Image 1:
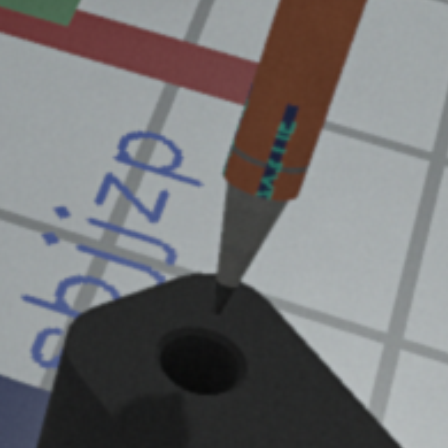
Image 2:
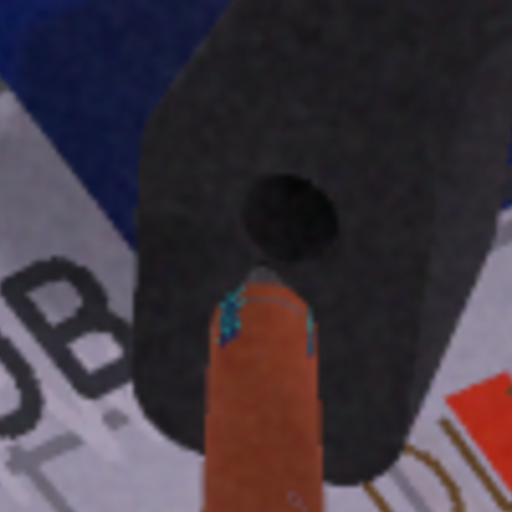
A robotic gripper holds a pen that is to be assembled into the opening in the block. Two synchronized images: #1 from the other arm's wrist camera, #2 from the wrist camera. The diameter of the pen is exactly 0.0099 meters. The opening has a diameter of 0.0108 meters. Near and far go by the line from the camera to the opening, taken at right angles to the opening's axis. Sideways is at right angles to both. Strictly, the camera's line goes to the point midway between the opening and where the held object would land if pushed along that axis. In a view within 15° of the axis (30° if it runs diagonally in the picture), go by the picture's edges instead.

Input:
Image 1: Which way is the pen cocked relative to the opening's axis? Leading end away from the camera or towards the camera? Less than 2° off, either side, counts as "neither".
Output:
towards
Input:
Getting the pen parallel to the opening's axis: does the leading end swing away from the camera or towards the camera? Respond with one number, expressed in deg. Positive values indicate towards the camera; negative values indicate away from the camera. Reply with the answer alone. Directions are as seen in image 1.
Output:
-21
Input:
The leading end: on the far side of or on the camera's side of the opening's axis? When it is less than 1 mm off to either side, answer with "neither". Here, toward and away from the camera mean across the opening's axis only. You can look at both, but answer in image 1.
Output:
neither
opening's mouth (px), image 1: [201, 360]
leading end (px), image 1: [216, 313]
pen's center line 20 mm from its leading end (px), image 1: [263, 174]
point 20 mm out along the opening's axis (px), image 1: [237, 256]
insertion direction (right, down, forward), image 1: [-0.06, 0.69, 0.72]
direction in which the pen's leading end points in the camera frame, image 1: [-0.19, 0.88, 0.44]
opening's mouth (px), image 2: [287, 223]
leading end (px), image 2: [262, 265]
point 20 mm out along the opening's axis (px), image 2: [228, 324]
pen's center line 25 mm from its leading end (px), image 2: [262, 356]
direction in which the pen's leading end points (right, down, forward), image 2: [0.00, -0.43, 0.90]
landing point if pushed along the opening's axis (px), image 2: [288, 221]
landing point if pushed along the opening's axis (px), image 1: [200, 359]
